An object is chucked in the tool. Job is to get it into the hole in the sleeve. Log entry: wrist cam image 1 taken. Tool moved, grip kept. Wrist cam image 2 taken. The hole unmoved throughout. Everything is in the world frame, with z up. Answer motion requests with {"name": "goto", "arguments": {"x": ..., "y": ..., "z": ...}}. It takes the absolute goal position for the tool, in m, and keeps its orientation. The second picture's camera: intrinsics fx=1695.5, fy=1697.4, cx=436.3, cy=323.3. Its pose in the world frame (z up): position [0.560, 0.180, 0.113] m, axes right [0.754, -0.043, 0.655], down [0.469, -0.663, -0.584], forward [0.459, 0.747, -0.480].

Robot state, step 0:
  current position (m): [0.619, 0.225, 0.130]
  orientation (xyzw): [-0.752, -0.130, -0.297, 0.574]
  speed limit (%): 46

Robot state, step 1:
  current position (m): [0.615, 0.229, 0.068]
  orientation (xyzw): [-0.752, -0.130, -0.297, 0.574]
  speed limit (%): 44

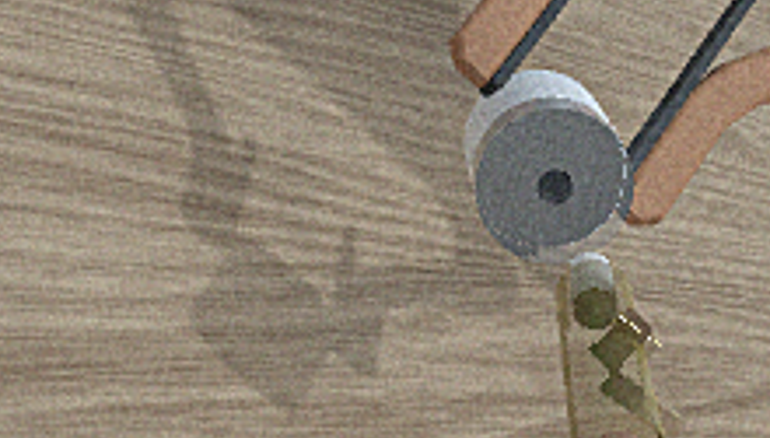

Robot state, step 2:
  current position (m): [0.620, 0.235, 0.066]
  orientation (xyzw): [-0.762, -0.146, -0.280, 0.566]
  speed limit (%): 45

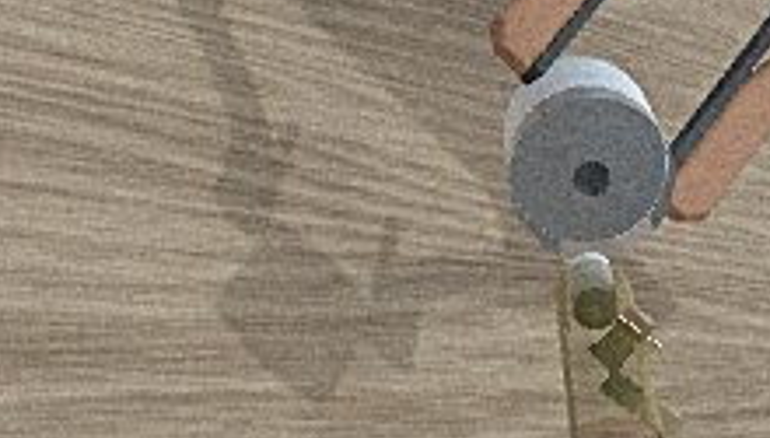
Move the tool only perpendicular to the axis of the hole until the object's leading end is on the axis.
{"name": "goto", "arguments": {"x": 0.622, "y": 0.235, "z": 0.067}}
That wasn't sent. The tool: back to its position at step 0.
{"name": "goto", "arguments": {"x": 0.619, "y": 0.225, "z": 0.130}}
